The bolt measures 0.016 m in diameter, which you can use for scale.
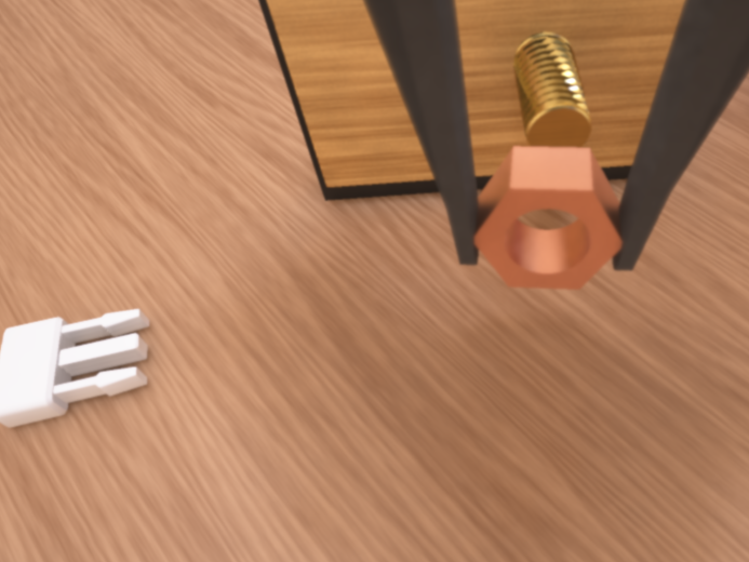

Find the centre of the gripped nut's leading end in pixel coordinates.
[547, 199]
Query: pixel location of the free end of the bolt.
[558, 134]
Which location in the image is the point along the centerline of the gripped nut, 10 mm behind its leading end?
[547, 230]
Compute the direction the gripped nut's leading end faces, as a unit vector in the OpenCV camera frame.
[0.09, -0.75, 0.66]
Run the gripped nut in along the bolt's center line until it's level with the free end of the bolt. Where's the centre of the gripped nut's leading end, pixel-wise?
[534, 128]
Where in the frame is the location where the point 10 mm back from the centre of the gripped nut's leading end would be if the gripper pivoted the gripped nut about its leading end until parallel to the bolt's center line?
[554, 235]
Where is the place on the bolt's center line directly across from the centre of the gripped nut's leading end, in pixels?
[573, 205]
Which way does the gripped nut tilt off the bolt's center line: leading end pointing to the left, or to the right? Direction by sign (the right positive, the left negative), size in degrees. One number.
6
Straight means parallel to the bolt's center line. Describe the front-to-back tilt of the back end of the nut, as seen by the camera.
Leaning toward the camera
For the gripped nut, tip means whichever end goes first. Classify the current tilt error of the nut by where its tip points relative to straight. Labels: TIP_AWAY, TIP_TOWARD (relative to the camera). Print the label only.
TIP_AWAY
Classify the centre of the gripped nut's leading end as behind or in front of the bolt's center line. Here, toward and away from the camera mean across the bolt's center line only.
In front
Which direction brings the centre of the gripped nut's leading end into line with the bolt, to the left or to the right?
Right
